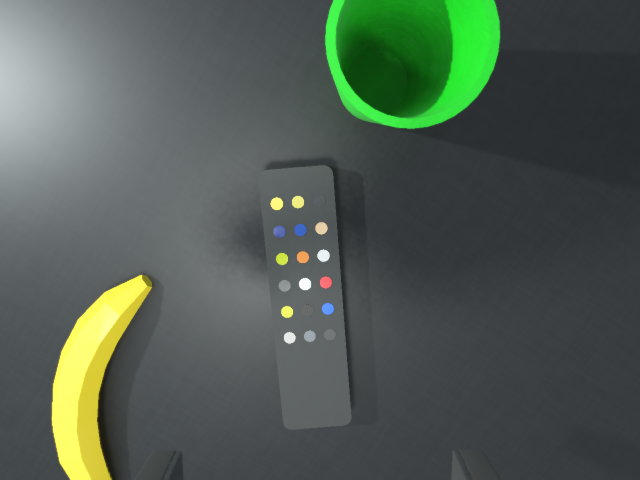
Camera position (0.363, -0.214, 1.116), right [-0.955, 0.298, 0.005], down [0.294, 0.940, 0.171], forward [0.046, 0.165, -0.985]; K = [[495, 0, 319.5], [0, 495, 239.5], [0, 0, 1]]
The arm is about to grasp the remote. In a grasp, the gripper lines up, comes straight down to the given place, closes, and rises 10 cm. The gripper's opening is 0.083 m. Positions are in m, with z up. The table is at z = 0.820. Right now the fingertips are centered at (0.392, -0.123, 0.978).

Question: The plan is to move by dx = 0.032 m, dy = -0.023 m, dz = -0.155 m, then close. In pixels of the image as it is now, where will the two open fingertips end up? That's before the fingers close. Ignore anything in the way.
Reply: (188, 292) and (323, 291)

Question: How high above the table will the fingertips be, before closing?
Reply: 0.003 m

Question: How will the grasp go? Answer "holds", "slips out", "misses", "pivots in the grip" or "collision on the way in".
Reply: collision on the way in
